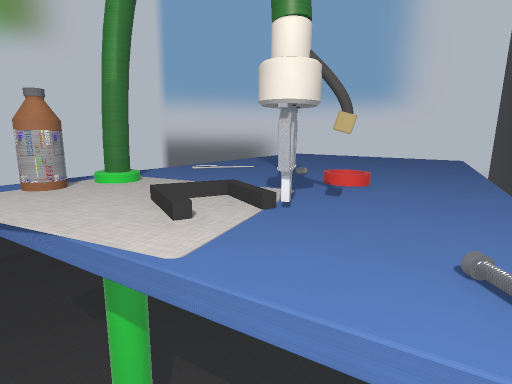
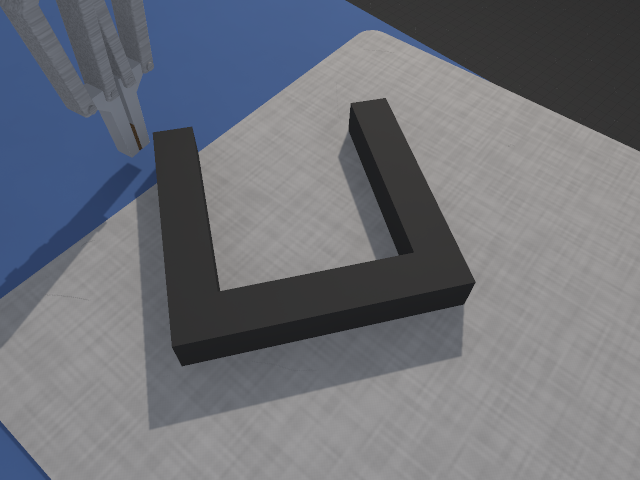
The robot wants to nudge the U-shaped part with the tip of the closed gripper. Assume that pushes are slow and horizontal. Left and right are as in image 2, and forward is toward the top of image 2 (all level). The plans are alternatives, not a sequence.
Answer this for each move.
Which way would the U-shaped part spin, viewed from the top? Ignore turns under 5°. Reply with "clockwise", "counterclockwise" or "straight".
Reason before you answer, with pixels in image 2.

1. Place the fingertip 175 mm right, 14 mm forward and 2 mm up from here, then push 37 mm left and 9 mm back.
Center of mass: (304, 234)
Path: (421, 132) to (362, 142)
Looking along the push, its line passes 59 mm right of the center of mass.
Pushing on the right turns it counterclockwise.
Answer: counterclockwise

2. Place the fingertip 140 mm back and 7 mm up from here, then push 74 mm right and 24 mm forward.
Center of mass: (304, 234)
Path: (63, 363) to (238, 314)
Looking along the push, its line passes 39 mm right of the center of mass.
Pushing on the right turns it counterclockwise.
Answer: counterclockwise

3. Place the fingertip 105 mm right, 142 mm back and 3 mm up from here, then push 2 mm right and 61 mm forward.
Center of mass: (304, 234)
Path: (304, 372) to (310, 258)
Looking along the push, its line passes 4 mm right of the center of mass.
That leaves almost no lever to turn it.
Answer: straight
